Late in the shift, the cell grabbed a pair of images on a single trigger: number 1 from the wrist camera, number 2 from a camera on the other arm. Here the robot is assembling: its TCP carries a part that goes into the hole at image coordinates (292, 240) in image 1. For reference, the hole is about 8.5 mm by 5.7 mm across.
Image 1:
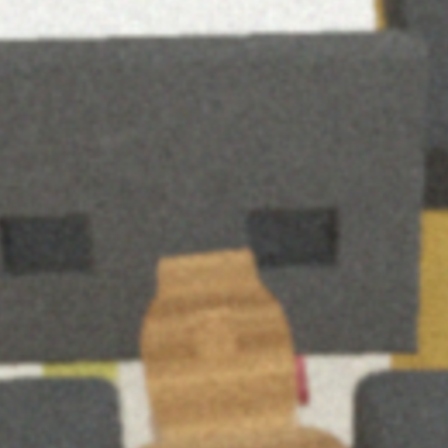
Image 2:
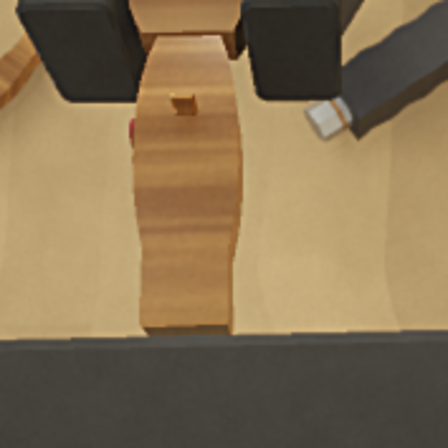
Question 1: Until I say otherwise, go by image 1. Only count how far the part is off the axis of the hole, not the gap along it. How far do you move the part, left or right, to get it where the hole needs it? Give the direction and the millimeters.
8.4 mm right

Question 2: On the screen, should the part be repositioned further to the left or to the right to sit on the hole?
It should be repositioned further to the right.

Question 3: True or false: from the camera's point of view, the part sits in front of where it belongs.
False

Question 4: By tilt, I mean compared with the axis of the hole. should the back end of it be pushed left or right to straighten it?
left

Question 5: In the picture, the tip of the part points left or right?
left

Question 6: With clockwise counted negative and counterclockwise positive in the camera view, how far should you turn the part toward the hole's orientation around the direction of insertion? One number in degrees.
-4°

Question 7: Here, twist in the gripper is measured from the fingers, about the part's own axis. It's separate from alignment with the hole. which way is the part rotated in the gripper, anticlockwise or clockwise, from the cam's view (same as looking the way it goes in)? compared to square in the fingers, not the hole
anticlockwise
